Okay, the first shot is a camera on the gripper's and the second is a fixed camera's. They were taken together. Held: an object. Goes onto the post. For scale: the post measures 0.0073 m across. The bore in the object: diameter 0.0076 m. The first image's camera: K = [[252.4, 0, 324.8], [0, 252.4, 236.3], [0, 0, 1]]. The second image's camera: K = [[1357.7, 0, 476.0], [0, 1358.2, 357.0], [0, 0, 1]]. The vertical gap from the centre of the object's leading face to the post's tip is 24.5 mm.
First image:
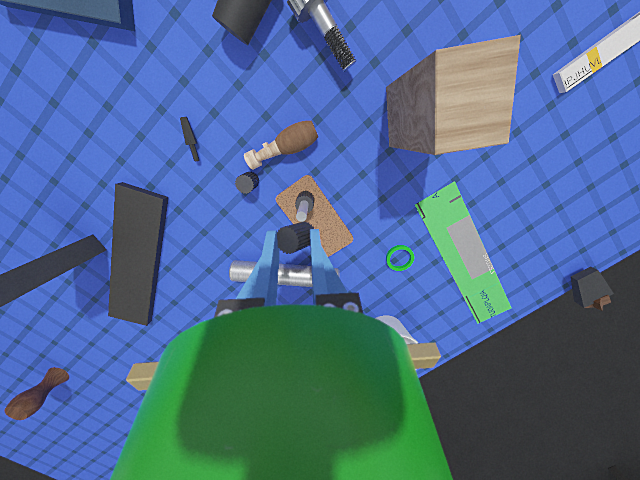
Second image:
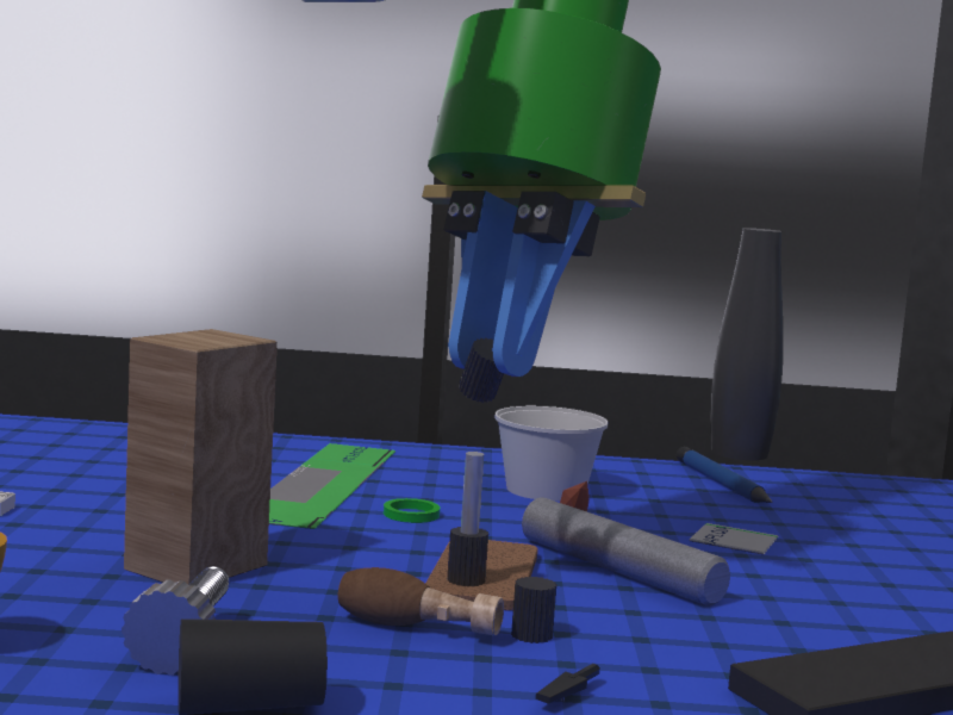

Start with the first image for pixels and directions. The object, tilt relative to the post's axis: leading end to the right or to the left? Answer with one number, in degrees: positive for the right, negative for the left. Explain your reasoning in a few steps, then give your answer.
Leading end at (305, 233)
20 mm back along its center line: (286, 240)
If it were straight, that would be at (303, 247)
The difference has a component of 17.2 px to the left
At about 1.85 px/mm, that's 17.2 / 1.85 = 9.3 mm
Its back end leans asin(9.3 / 20) = 28° that way, so its leading end points to the right
Answer: 28
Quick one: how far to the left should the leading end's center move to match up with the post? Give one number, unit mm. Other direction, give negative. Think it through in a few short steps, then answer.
Leading end at (305, 233), post at (301, 216)
Gap along the axis ≈ 24.5 mm
Pushed straight on, it lands at (307, 221)
Its miss has a component of 7.0 px to the right
Scale that way ≈ 1.43 px/mm
Offset = 7.0 / 1.43 = 4.9 mm
Answer: 4.9
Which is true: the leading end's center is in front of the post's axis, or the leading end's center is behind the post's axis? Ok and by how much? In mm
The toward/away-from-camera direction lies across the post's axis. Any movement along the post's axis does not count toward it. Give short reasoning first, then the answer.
The first image: leading end at (305, 233), post at (301, 216)
The second image: leading end at (477, 390), post at (475, 453)
Let g be the gap along the axis, d the offset away from the first image's camera, and s the offset to the right in the first image
s ≈ 4.9 mm
In the first image it looks 9.7 mm out along the axis: 0.31 g + 0.95 d - 0.04 s = 9.7
In the second image it looks 25.0 mm out along the axis: 0.97 g + 0.13 d + 0.19 s = 25.0
Solving: g = 24.5 mm, d = 2.4 mm
Answer: behind, 2.4 mm
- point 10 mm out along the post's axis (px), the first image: (300, 221)
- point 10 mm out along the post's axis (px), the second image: (476, 429)
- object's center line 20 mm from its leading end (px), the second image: (491, 350)
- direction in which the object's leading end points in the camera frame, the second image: [-0.28, 0.79, 0.55]
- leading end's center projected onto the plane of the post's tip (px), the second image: (472, 450)
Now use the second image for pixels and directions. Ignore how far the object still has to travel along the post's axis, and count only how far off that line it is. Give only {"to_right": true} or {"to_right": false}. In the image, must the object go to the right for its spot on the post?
{"to_right": true}
